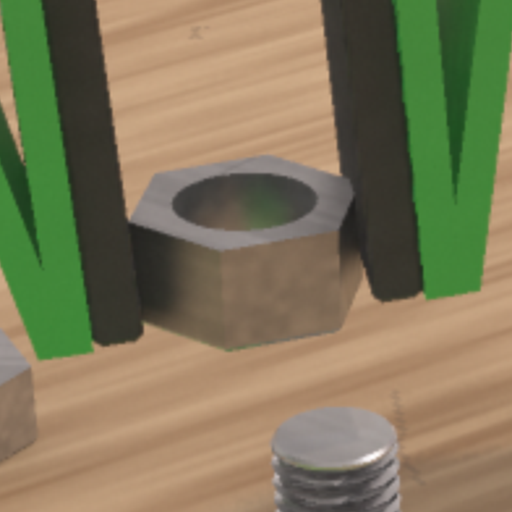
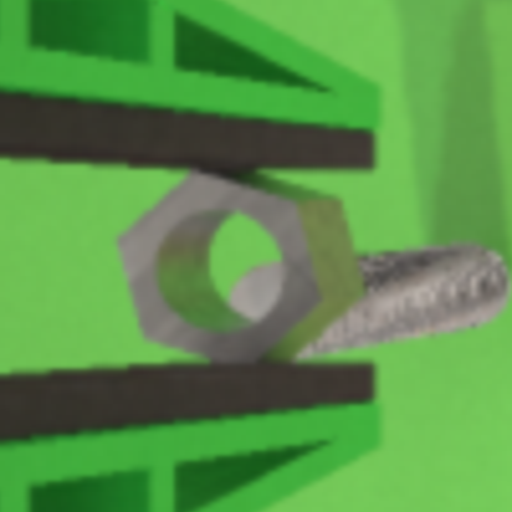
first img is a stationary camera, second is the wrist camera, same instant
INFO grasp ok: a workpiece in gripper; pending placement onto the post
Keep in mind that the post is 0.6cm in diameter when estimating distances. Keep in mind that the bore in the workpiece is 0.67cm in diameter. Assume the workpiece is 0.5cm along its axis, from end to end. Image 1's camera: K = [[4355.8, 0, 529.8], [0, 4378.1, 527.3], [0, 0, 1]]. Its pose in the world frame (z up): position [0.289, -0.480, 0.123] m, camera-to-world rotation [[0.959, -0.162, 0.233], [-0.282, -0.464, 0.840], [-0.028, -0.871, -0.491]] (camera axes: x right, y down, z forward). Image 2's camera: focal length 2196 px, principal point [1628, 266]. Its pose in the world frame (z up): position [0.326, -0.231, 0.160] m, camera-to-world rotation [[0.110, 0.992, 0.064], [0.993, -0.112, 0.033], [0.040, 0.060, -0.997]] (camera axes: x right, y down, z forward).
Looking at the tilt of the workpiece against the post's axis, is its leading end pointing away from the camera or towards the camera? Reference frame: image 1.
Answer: towards

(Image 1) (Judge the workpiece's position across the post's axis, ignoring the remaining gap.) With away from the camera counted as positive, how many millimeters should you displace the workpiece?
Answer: -2.7 mm

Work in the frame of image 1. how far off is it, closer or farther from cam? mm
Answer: farther, 2.7 mm

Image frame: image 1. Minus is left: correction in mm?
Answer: 3.5 mm

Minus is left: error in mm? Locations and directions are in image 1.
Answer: -3.5 mm
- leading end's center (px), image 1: [249, 303]
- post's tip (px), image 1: [333, 434]
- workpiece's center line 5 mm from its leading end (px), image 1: [245, 203]
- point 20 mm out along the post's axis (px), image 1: [311, 30]
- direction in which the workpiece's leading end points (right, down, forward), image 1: [0.01, 0.89, 0.46]
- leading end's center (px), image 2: [270, 263]
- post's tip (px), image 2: [274, 312]
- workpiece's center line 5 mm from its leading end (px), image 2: [220, 270]
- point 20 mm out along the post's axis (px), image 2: [43, 344]
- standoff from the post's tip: 0.56 cm
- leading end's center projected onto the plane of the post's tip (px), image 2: [325, 258]
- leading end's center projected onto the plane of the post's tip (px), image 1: [256, 411]

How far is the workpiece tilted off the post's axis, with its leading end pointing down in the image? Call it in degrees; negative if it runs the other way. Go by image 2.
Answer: -1

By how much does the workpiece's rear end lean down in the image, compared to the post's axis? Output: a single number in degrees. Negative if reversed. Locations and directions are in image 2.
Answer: 1
